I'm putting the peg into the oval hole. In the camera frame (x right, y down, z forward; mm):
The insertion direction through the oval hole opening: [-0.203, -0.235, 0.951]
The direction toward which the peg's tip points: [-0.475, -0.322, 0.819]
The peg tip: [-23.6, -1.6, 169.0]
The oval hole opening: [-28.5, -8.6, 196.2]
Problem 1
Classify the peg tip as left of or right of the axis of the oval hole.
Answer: Left
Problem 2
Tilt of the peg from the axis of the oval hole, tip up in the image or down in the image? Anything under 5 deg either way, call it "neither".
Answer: Up
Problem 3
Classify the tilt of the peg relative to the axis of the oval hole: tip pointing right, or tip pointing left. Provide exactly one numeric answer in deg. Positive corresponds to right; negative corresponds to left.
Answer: -17
